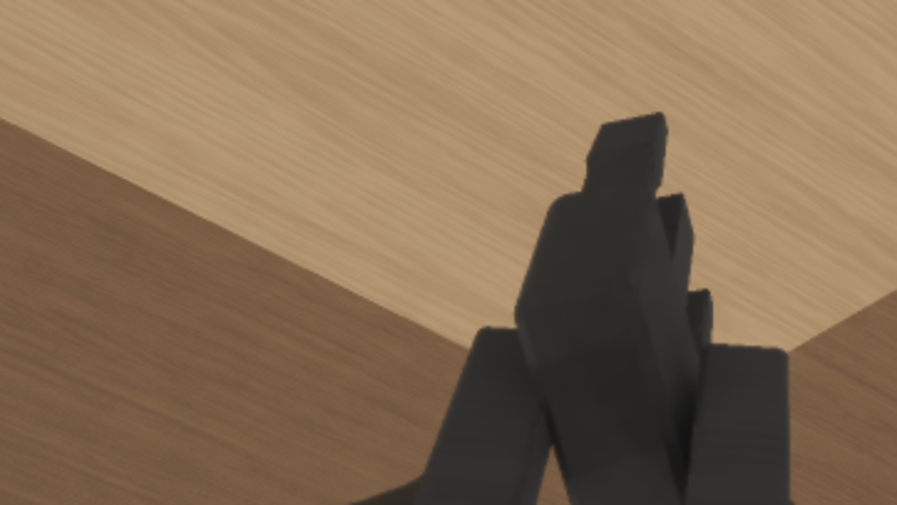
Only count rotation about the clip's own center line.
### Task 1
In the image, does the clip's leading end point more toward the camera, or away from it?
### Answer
Away
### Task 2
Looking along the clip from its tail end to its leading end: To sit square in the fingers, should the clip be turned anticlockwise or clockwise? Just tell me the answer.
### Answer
Clockwise
